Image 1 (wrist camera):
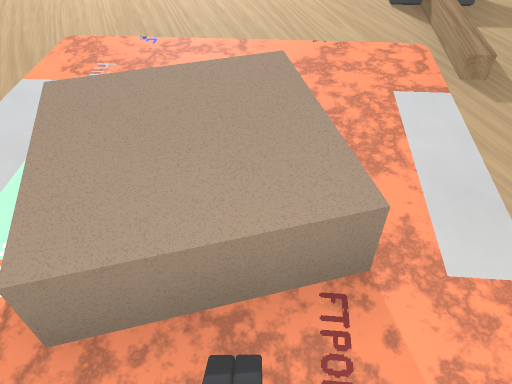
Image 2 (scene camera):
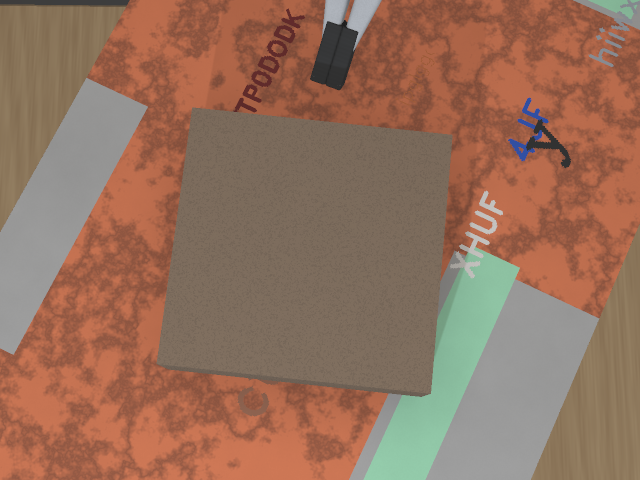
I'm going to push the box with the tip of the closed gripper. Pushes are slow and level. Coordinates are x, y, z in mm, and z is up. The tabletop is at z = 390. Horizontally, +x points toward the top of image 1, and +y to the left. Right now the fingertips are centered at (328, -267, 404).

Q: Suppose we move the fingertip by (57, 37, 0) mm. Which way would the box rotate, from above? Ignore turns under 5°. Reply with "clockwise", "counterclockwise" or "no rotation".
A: clockwise

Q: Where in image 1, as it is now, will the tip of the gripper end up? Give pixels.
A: (164, 254)

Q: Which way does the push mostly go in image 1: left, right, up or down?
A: up

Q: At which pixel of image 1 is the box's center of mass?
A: (190, 166)

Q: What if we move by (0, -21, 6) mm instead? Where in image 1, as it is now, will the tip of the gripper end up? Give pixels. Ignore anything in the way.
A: (290, 366)

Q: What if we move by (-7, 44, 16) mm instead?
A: (107, 375)
